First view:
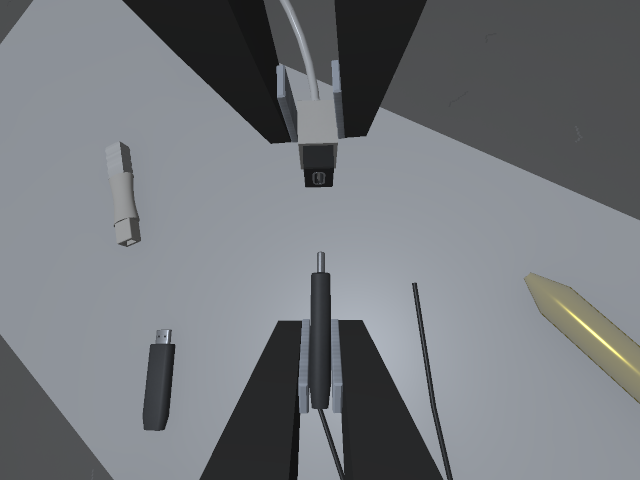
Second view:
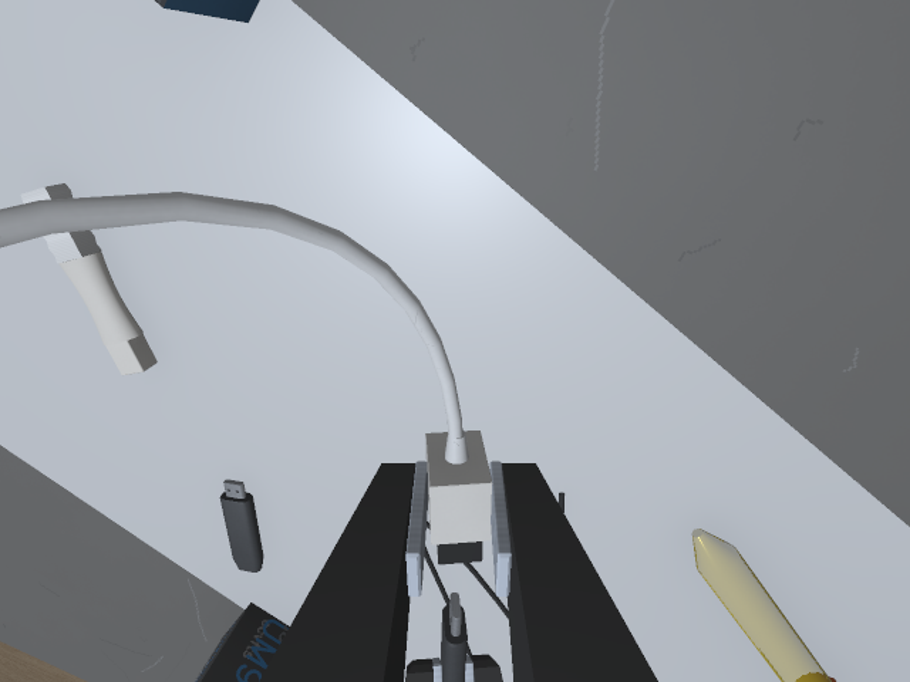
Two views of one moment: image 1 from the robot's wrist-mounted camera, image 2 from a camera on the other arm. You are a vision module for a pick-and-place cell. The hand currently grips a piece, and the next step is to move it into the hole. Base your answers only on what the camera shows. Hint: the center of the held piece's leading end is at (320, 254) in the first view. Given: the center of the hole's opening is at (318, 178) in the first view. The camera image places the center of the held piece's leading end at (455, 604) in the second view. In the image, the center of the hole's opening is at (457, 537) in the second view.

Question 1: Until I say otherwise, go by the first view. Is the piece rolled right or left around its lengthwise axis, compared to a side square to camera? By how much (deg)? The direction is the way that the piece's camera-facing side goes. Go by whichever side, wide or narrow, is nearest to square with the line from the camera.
0°
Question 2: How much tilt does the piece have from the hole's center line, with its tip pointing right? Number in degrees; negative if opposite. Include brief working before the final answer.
Tip at (320, 254)
30 mm back along its center line: (320, 350)
If it were straight, that would be at (324, 350)
The difference has a component of 3.9 px left
At about 3.28 px/mm, that's 3.9 / 3.28 = 1.2 mm
Its tail end leans asin(1.2 / 30) = 2° that way, so its tip points right
Answer: 2
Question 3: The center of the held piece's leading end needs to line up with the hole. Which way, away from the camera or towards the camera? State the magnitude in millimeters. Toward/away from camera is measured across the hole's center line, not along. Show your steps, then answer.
The first view: tip at (320, 254), hole at (318, 178)
The second view: tip at (455, 604), hole at (457, 537)
Let g be the gap along the axis, d the offset away from the first view's camera, and s the offset to the right in the first view
s ≈ -0.2 mm
In the first view it looks 24.5 mm out along the axis: 0.91 g + 0.42 d = 24.5
In the second view it looks 16.5 mm out along the axis: 0.7 g - 0.72 d - 0.06 s = 16.5
Solving: g = 25.9 mm, d = 2.3 mm
Answer: 2.3 mm towards
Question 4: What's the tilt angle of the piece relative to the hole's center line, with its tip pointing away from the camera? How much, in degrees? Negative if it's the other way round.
0
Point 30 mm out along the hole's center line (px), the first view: (321, 265)
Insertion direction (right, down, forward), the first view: [-0.03, -0.96, 0.27]
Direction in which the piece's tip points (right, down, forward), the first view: [0.00, -0.96, 0.27]
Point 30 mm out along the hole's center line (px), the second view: (457, 622)
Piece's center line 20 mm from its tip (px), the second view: (453, 654)
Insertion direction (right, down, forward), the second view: [0.00, -0.90, -0.44]
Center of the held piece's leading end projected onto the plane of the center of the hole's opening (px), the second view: (455, 530)
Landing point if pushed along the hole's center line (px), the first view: (318, 181)
